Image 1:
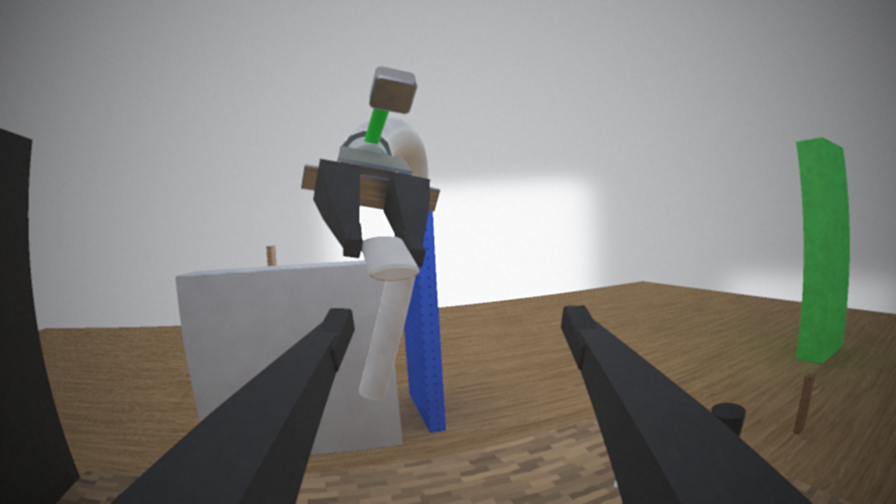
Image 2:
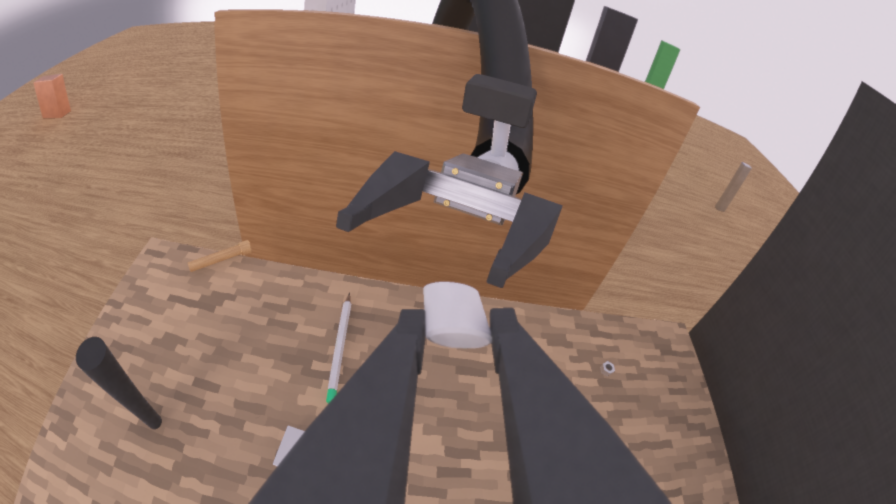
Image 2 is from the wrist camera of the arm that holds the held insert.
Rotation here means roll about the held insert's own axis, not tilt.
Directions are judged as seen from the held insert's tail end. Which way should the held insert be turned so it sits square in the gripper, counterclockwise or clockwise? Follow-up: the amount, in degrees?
10° counterclockwise
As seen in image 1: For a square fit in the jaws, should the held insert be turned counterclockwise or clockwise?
clockwise
